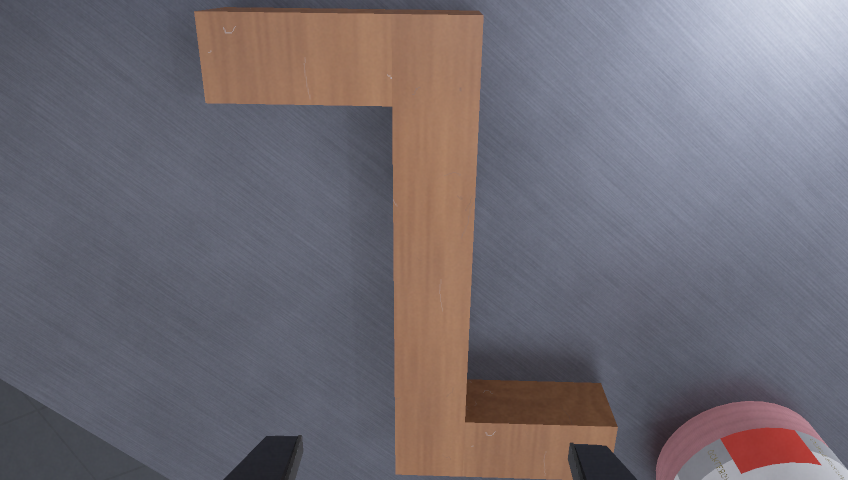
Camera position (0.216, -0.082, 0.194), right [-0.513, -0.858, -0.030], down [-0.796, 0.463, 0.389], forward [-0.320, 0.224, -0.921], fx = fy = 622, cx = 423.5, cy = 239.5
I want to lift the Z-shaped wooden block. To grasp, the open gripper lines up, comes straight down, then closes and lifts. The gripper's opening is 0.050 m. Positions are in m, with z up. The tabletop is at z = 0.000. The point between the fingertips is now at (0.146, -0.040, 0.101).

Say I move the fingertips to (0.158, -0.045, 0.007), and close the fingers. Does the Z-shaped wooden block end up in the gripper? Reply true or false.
true

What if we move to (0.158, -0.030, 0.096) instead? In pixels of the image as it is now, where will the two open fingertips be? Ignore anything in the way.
(234, 402) and (491, 409)
